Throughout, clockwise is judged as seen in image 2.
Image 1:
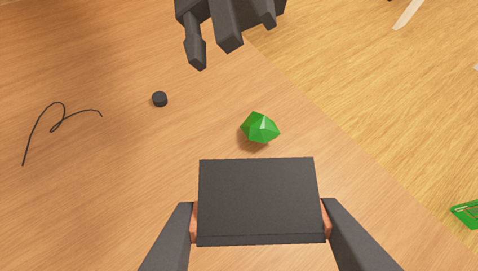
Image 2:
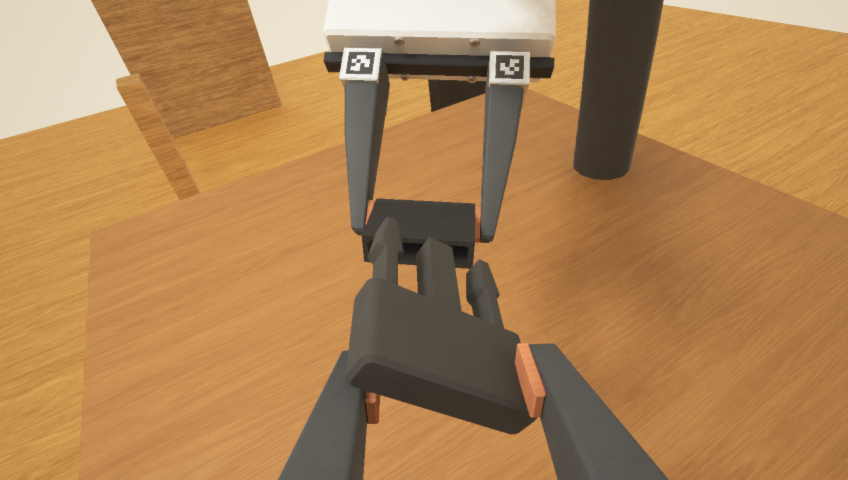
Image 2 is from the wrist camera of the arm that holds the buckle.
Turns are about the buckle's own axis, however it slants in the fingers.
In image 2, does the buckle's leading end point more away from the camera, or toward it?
away
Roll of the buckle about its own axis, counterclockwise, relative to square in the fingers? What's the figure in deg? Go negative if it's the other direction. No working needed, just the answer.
-31.3
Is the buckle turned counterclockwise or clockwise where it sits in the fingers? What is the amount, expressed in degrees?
clockwise, 31.3 degrees
